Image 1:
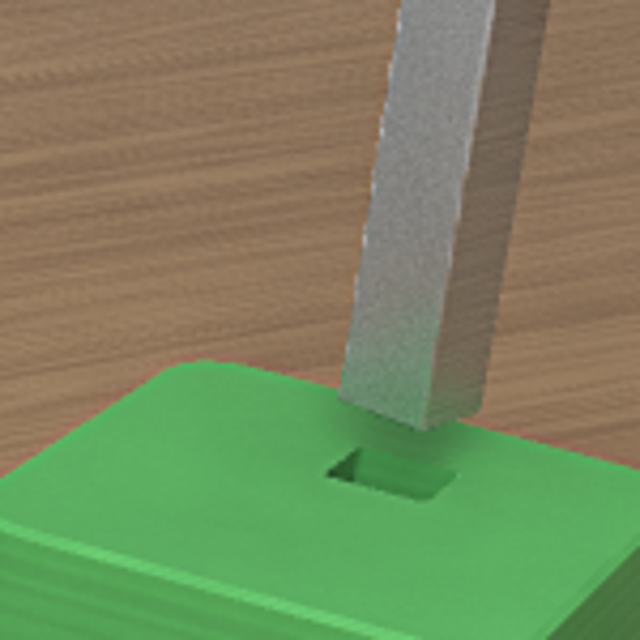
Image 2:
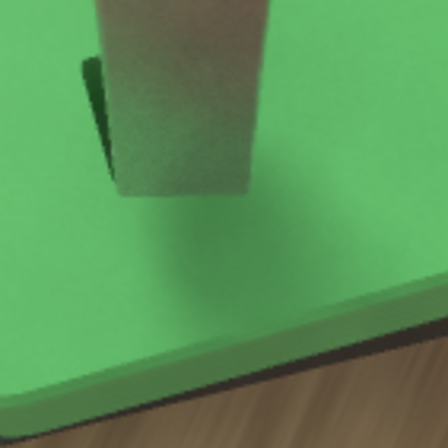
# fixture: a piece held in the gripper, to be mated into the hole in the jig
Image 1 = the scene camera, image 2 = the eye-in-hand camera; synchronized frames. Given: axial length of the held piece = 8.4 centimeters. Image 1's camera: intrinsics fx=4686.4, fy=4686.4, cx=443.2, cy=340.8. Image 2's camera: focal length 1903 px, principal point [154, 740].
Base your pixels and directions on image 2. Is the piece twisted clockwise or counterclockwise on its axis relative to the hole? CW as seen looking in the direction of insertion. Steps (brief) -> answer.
Across its leading end, its midline runs from [115, 131] to [249, 129]
Matched to the hole, that would run from [118, 148] to [246, 111]
So it's rolled about 15° clockwise
So: Clockwise
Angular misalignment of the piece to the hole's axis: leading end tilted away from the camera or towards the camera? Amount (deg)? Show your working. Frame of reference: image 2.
Leading end at [182, 130]
30 mm back along its center line: [182, 20]
If it were straight, that would be at [182, 20]
The difference has a component of 0.0 px towards the camera
At about 11.07 px/mm, that's 0.0 / 11.07 = 0.0 mm
Its rear end leans asin(0.0 / 30) = 0° that way
So: 0°
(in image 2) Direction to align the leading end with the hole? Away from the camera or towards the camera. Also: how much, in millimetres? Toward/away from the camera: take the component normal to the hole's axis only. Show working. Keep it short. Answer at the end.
Image 2: leading end at [182, 130], hole at [159, 105]
Image 1: leading end at [409, 406], hole at [392, 474]
Let g be the gap along the axis, d the offset away from image 2's camera, and s the offset to the right in image 2
s ≈ 2.5 mm
In image 2 it looks -2.6 mm out along the axis: 0.33 g + 0.95 d - 0.02 s = -2.6
In image 1 it looks 9.2 mm out along the axis: 0.94 g - 0.29 d + 0.18 s = 9.2
Solving: g = 7.7 mm, d = -5.3 mm
So: Away, 5.3 mm
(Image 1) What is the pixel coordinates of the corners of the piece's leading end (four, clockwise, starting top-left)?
[334, 399], [396, 380], [482, 412], [422, 432]
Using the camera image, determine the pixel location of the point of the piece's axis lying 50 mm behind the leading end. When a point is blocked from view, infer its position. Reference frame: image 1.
[469, 42]
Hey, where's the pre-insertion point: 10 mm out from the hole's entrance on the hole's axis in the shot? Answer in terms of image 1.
[404, 402]
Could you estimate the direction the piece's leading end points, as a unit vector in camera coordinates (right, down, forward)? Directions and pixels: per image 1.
[-0.16, 0.94, 0.31]
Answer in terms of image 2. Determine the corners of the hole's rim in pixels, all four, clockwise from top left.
[78, 61], [204, 24], [240, 150], [113, 186]
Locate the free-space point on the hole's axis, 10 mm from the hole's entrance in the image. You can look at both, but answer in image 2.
[157, 72]
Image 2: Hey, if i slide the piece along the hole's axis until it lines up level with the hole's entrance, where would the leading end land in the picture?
[182, 153]
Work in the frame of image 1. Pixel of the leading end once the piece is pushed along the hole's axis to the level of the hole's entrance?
[400, 460]
